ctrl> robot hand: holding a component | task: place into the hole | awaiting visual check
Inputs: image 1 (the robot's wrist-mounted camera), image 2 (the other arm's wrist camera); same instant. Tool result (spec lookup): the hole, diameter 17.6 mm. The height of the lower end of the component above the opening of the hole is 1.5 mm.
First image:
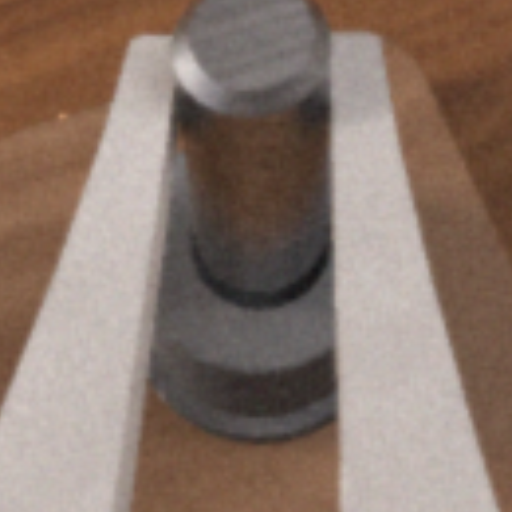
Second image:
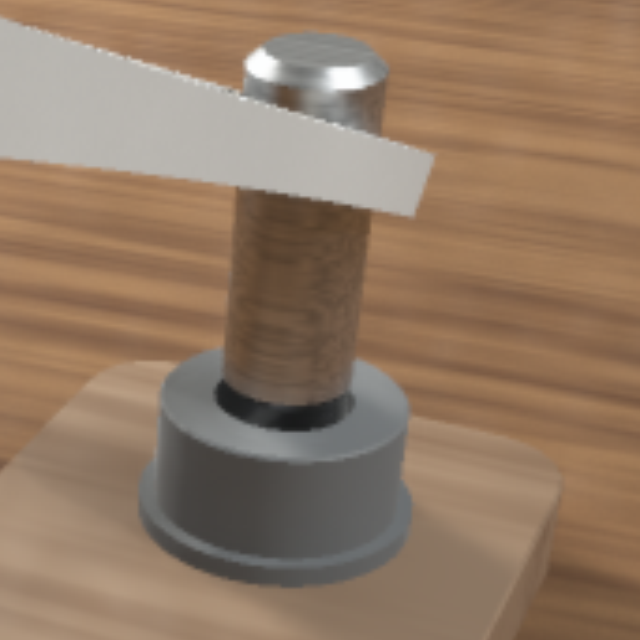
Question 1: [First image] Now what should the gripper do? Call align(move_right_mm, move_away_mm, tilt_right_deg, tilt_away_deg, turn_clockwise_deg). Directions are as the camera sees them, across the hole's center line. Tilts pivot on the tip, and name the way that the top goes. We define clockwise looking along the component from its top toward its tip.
align(0.0, -0.1, 0, 0, 0)
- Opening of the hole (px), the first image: [261, 236]
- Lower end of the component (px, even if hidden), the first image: [261, 229]
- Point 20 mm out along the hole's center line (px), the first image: [257, 156]
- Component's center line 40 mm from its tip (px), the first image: [252, 52]
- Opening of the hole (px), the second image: [284, 397]
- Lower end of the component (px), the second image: [285, 386]
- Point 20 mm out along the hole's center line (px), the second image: [298, 252]
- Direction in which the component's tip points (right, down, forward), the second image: [-0.01, 0.84, 0.54]
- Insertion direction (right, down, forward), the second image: [-0.01, 0.84, 0.54]
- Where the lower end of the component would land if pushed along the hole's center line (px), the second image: [284, 397]
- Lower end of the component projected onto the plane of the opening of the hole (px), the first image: [261, 235]
